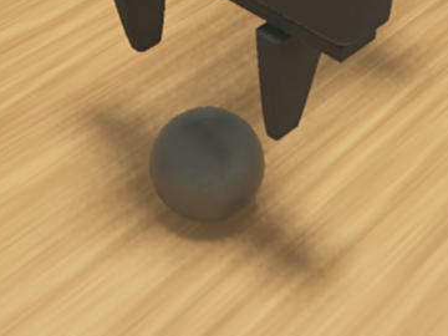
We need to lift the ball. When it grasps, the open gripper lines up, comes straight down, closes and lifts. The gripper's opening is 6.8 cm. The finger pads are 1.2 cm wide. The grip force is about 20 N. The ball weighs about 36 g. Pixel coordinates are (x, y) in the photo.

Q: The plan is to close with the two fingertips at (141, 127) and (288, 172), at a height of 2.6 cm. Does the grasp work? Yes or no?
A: Yes
